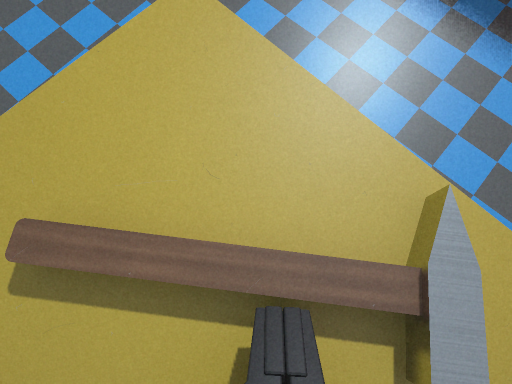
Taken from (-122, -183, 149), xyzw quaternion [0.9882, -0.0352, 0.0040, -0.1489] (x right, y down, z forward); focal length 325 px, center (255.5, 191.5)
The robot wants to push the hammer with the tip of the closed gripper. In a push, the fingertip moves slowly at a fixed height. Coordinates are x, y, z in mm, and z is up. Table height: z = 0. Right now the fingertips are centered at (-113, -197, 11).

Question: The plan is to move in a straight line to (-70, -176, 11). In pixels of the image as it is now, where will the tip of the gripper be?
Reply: (380, 265)

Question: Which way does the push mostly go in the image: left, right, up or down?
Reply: right

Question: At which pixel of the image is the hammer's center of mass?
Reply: (412, 297)

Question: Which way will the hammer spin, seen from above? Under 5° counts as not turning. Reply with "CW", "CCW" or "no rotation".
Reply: CW

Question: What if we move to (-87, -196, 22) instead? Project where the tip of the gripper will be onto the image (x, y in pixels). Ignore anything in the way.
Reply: (355, 321)
